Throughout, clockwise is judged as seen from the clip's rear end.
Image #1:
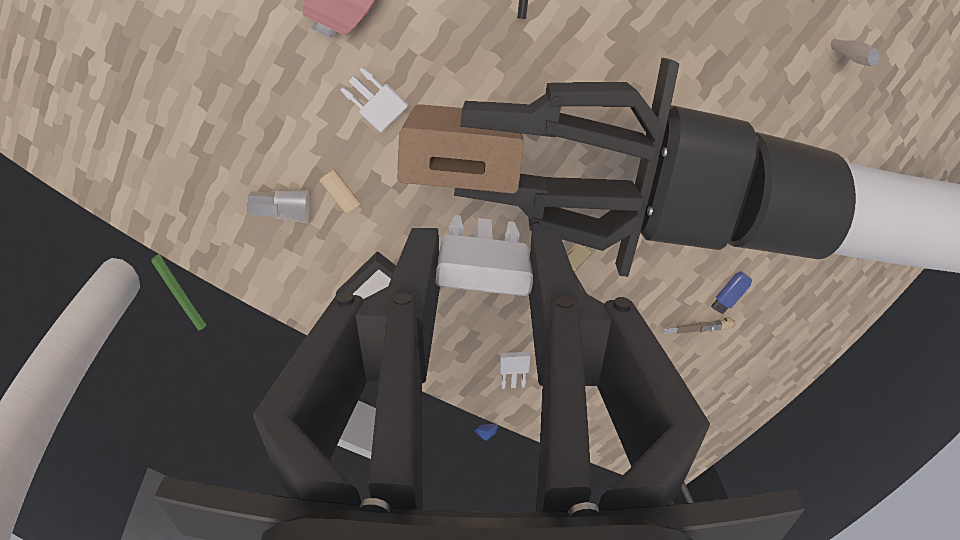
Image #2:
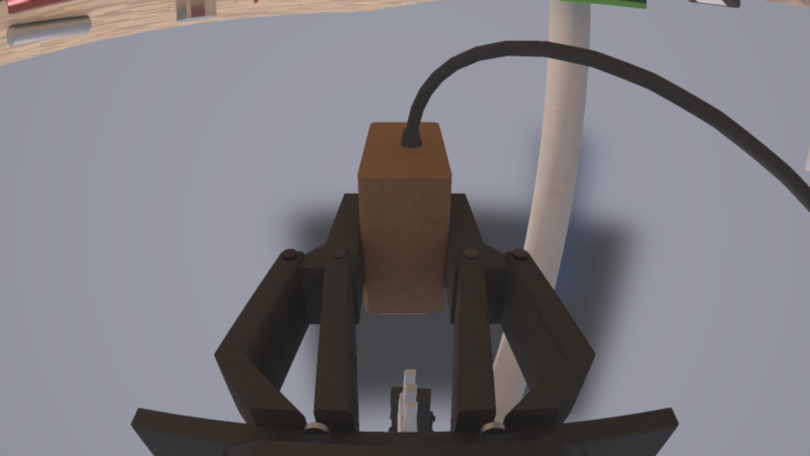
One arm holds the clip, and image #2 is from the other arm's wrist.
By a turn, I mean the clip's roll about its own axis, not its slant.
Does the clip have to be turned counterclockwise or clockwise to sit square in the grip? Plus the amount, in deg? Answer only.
Counterclockwise, 6°

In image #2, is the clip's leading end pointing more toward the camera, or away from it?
Toward
